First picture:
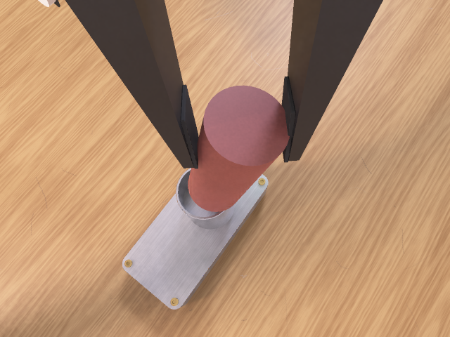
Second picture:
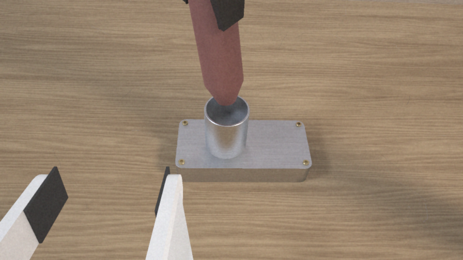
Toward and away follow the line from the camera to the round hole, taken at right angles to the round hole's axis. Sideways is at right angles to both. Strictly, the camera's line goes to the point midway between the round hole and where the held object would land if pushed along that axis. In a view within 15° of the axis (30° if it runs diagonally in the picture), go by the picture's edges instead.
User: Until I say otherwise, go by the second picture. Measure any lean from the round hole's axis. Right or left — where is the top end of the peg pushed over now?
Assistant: It is pushed over to the left.
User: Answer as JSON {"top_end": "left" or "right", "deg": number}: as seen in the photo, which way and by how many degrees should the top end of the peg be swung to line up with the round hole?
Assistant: {"top_end": "right", "deg": 8.6}
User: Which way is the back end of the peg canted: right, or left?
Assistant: It's canted left.
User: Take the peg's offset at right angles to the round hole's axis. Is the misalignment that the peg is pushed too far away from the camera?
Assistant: Yes
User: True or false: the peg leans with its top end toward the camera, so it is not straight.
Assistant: False
